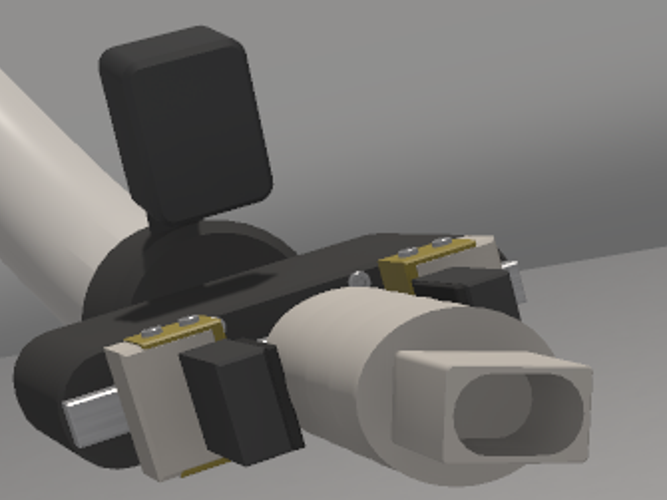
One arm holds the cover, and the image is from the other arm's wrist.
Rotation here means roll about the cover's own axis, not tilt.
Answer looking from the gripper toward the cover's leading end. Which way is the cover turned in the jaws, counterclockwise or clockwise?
Counterclockwise
